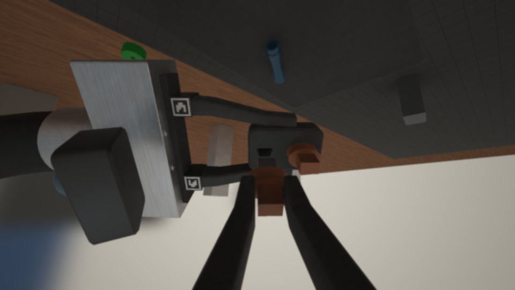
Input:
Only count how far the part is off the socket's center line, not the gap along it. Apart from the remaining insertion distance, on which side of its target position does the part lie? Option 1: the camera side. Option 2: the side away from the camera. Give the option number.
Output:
1

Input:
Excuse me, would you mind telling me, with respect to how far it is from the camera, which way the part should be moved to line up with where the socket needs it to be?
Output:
Farther from the camera

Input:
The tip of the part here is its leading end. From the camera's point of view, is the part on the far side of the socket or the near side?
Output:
The near side

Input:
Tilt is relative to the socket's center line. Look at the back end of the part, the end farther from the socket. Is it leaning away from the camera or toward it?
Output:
Away

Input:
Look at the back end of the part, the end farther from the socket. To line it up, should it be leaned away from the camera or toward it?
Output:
Toward it
